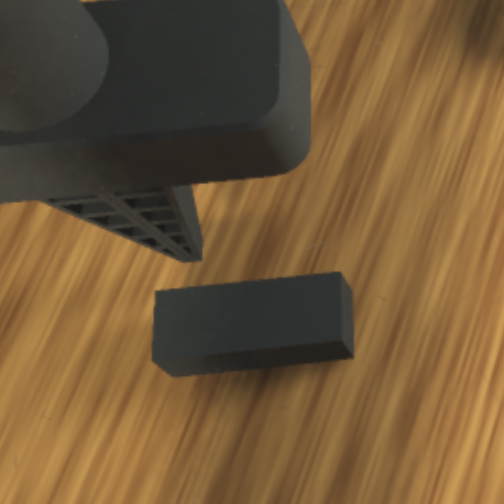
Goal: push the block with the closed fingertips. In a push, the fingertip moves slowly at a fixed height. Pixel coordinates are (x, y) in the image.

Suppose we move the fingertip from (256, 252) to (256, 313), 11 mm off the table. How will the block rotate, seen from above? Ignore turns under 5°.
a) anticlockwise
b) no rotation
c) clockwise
b
